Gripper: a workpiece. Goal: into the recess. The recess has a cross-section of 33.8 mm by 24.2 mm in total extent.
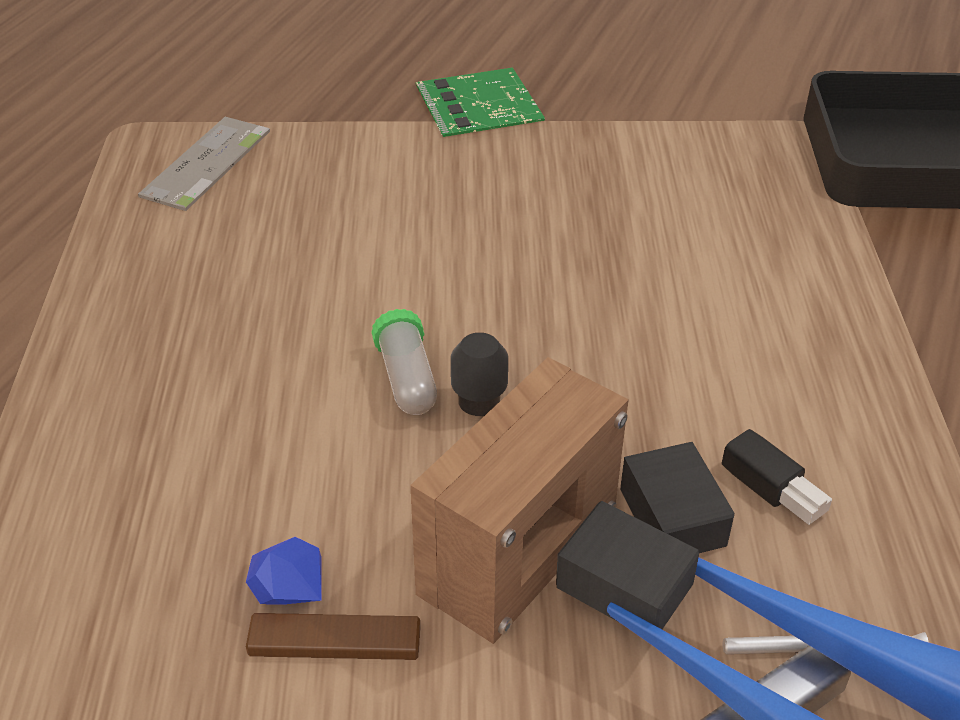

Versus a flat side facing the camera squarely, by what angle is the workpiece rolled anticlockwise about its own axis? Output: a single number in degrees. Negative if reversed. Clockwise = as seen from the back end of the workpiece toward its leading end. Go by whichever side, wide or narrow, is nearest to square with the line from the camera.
-34
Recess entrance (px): (554, 527)
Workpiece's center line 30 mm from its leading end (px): (653, 583)
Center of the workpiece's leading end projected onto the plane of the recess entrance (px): (556, 530)
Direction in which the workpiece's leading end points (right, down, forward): [-0.82, -0.39, 0.41]
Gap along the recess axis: 8.9 mm

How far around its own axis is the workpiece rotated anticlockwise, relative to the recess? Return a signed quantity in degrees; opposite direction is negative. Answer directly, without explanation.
2

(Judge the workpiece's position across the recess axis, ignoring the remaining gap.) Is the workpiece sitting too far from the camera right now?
Yes

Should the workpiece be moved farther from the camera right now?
No

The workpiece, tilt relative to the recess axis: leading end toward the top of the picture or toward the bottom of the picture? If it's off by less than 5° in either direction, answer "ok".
ok

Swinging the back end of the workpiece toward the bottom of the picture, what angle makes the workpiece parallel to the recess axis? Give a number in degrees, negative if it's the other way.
2
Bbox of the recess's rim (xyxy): [524, 475, 583, 580]
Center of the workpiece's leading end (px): (577, 542)
